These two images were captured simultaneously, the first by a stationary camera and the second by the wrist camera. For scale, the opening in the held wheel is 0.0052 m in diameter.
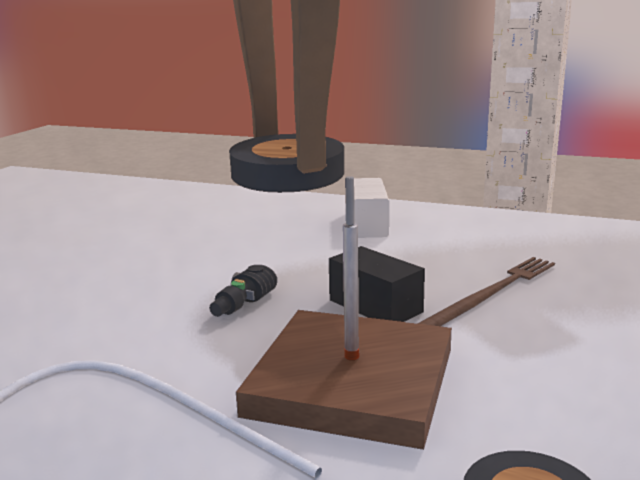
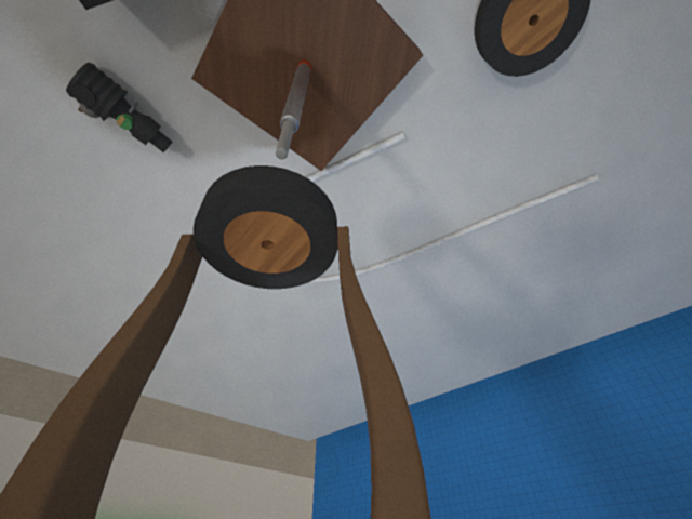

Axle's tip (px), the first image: (349, 177)
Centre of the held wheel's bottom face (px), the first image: (288, 174)
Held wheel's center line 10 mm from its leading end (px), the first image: (287, 154)
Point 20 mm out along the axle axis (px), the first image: (349, 137)
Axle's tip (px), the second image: (281, 154)
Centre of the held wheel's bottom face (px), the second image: (271, 223)
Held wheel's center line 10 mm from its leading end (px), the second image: (268, 239)
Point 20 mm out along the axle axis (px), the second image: (272, 184)
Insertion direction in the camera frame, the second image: [0.00, -0.71, 0.70]
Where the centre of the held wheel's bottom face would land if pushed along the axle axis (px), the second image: (272, 218)
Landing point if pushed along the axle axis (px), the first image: (288, 181)

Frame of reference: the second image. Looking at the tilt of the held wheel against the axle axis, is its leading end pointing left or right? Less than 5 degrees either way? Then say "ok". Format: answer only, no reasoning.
ok

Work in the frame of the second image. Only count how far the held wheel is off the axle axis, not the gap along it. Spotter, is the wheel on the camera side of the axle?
No

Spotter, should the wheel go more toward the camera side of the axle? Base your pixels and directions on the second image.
Yes

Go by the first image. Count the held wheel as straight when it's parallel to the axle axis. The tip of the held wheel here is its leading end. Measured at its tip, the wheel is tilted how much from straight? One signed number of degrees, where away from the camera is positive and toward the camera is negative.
+2°

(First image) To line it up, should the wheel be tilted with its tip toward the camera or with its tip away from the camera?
Tilt it 2° with its tip toward the camera.
